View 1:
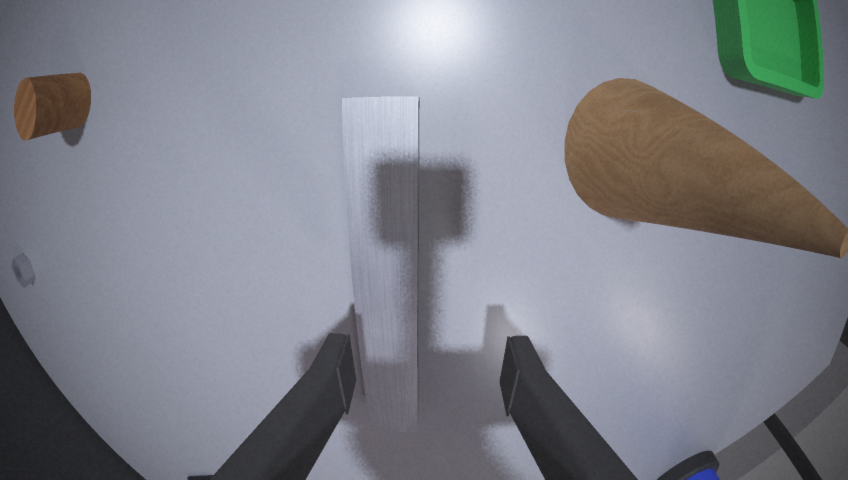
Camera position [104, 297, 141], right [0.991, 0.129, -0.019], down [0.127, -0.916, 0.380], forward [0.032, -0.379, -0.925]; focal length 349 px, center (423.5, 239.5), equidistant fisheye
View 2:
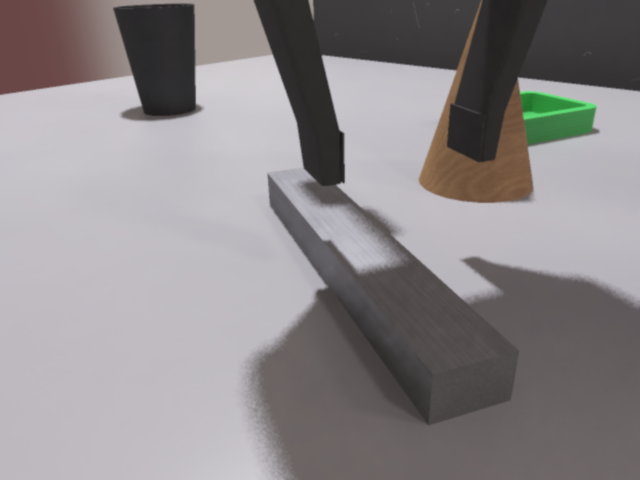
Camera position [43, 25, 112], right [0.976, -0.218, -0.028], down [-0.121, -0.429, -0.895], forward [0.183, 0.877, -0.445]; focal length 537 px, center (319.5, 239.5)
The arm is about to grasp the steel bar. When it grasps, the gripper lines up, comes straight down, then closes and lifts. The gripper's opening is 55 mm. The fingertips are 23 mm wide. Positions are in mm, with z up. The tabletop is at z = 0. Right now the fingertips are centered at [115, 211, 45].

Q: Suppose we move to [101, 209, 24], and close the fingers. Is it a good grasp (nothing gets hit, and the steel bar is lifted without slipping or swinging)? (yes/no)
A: no

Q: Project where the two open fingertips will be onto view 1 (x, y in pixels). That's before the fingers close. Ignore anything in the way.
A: [332, 323] and [462, 326]

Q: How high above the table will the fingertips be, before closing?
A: 24 mm
